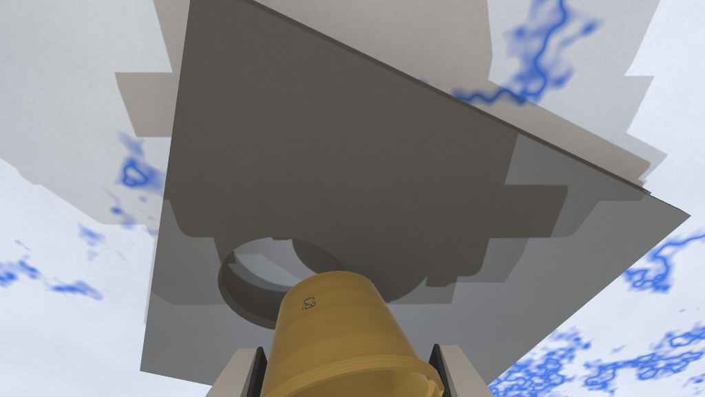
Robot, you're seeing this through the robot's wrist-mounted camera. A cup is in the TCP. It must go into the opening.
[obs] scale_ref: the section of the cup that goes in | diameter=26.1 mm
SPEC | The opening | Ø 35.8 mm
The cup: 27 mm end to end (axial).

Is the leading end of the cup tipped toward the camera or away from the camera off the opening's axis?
toward
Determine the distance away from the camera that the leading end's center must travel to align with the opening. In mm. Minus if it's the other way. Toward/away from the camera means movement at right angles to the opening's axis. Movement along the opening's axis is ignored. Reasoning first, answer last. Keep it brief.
Leading end at (330, 305), opening at (285, 289)
Gap along the axis ≈ 2.8 mm
Pushed straight in, it lands at (330, 296)
Its miss has a component of 2.1 px away from the camera
Scale that way ≈ 2.56 px/mm
Offset = 2.1 / 2.56 = 0.8 mm
So: -0.8
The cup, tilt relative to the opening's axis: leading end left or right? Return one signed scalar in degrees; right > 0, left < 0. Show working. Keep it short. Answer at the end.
Leading end at (330, 305)
20 mm back along its center line: (343, 383)
If it were straight, that would be at (324, 382)
The difference has a component of 19.1 px right
At about 4.66 px/mm, that's 19.1 / 4.66 = 4.1 mm
Its back end leans asin(4.1 / 20) = 12° that way, so its leading end points left
So: -12
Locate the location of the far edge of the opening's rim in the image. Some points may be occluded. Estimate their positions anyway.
(281, 331)
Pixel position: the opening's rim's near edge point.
(290, 237)
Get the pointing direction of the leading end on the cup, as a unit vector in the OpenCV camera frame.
[-0.20, -0.56, 0.81]
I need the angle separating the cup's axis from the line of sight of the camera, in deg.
54 degrees
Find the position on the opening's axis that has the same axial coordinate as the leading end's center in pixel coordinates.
(283, 297)
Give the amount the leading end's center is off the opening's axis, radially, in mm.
12.5 mm
